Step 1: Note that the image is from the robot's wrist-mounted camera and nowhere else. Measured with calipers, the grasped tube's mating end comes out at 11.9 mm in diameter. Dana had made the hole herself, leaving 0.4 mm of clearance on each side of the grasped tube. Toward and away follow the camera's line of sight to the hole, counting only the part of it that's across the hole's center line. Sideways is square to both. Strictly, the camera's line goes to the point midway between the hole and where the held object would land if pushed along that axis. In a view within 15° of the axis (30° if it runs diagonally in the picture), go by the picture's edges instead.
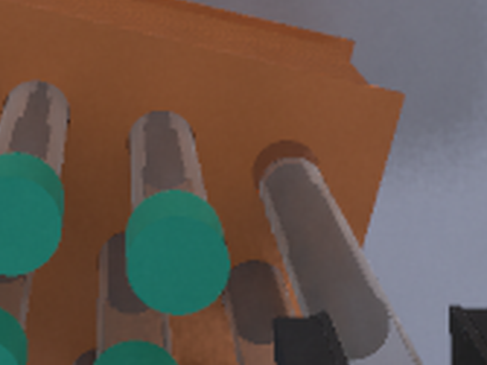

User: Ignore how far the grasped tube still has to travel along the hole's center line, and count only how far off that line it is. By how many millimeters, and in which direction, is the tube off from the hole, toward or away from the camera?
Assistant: 2 mm away from the camera

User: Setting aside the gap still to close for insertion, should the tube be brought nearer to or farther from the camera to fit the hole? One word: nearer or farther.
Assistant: nearer
